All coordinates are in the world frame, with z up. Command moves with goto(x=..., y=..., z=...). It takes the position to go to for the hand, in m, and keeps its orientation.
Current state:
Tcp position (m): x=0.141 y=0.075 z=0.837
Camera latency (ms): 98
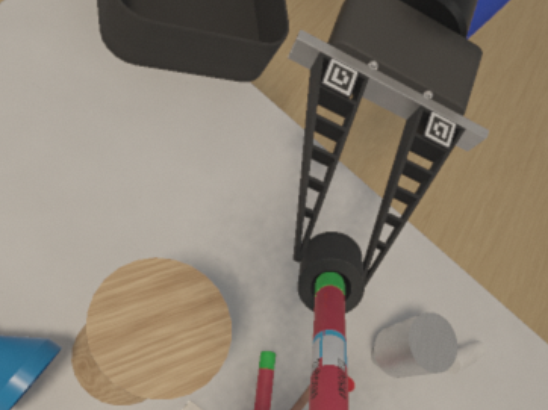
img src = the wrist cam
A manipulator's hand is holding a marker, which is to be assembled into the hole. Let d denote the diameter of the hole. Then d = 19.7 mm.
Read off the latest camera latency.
98 ms

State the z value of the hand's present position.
0.837
